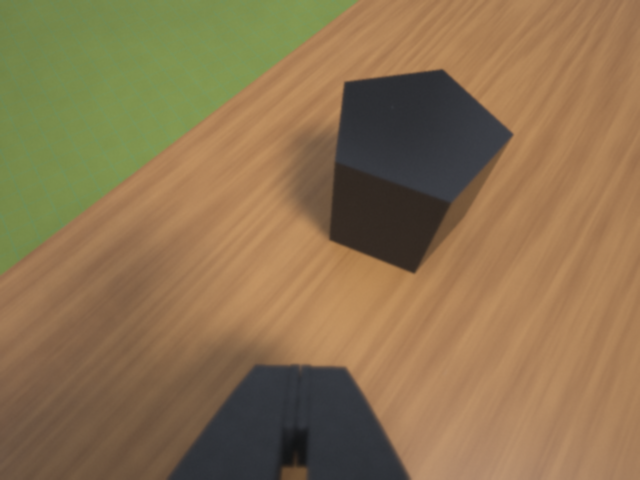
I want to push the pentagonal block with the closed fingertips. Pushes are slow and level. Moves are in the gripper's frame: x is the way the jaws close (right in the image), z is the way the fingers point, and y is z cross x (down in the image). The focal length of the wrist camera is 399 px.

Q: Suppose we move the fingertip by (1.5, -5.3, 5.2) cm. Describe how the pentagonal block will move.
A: It slides, and turns clockwise by about 25° (seen from above).

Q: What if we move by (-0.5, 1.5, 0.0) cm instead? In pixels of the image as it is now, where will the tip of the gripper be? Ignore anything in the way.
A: (275, 441)
